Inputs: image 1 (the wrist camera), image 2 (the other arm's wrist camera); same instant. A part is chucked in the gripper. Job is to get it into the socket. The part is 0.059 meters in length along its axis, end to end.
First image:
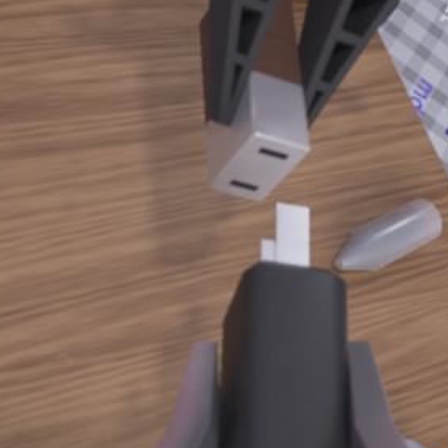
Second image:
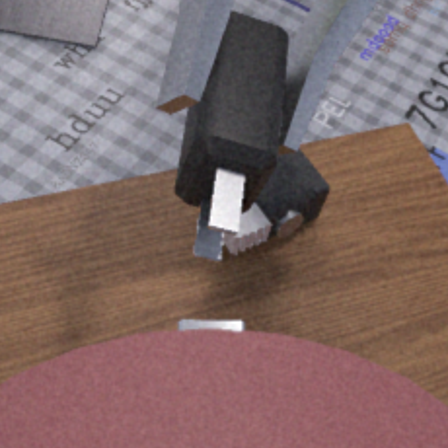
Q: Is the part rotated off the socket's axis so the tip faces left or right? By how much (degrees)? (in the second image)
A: 6.4° left
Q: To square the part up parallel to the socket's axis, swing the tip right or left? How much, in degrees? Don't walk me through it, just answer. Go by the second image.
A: 6.4° right
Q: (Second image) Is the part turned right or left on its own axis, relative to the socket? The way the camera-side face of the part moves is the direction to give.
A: Right
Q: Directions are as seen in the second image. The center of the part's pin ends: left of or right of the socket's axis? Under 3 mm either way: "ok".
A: ok
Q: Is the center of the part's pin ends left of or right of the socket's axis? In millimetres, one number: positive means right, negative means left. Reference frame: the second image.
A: 0.6
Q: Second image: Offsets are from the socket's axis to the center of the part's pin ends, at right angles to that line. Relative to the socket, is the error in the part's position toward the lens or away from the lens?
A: Toward the lens
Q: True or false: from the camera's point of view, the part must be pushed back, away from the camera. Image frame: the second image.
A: True
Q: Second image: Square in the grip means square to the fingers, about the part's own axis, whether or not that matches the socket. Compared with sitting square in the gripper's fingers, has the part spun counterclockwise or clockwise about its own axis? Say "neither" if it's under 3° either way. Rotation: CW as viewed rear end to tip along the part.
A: Clockwise
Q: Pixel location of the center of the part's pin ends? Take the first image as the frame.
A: (283, 224)
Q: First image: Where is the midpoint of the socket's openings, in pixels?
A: (258, 170)
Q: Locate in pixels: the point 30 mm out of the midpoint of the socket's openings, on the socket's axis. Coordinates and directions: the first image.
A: (269, 293)
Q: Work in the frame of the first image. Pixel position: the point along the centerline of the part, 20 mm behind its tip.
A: (282, 311)
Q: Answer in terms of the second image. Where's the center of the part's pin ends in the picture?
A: (214, 246)
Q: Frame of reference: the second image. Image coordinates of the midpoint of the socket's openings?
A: (211, 340)
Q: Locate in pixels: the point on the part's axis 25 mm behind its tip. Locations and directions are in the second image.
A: (226, 155)
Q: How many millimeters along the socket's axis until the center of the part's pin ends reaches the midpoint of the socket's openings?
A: 18.9 mm
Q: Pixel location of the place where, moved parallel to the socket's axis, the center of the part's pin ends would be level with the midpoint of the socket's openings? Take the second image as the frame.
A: (213, 323)
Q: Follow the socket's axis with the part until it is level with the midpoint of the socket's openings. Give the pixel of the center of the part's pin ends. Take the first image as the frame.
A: (276, 147)
